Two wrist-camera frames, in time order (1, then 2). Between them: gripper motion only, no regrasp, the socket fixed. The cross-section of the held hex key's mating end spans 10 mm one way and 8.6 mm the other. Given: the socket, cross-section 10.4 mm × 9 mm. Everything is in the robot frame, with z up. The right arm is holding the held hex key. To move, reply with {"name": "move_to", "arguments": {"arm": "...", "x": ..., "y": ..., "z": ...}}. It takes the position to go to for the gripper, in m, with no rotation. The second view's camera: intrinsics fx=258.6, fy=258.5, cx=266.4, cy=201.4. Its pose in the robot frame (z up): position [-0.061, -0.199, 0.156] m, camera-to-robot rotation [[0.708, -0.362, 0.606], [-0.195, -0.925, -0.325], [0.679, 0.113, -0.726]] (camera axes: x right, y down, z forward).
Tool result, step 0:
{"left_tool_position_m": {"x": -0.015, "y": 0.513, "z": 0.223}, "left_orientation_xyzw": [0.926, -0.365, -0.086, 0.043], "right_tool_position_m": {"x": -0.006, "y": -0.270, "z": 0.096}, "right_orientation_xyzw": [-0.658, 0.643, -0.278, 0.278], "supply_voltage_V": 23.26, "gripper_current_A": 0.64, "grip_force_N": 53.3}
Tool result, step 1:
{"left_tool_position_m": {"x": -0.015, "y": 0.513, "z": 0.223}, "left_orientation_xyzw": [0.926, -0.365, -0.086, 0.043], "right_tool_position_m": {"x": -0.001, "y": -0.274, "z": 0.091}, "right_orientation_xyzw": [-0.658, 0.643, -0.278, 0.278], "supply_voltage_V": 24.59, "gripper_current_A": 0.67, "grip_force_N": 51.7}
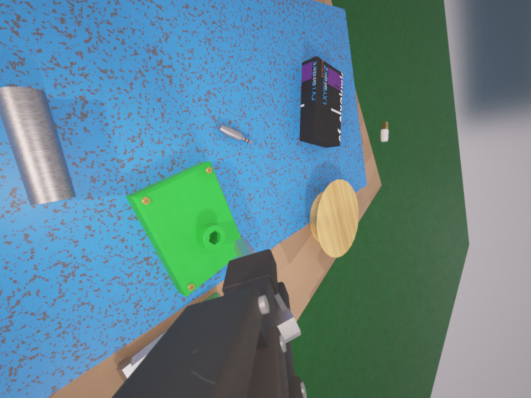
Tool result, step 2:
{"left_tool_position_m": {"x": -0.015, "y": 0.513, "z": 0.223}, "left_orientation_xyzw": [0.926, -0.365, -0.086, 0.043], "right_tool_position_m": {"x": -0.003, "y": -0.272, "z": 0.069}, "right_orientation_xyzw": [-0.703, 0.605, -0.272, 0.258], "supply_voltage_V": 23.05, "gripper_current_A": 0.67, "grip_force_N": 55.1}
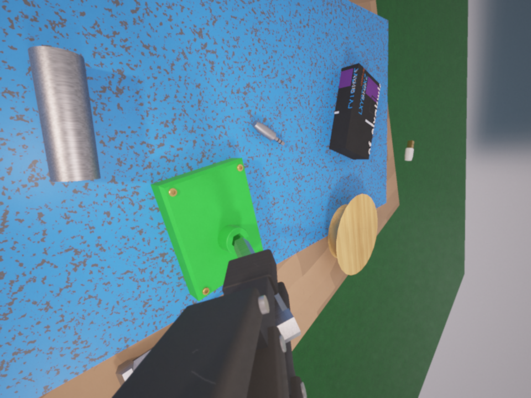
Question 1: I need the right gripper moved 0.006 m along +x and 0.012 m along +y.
{"name": "move_to", "arguments": {"arm": "right", "x": 0.003, "y": -0.260, "z": 0.069}}

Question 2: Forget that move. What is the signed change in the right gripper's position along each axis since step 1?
{"x": -0.002, "y": 0.002, "z": -0.022}

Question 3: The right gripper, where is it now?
{"x": -0.003, "y": -0.272, "z": 0.069}
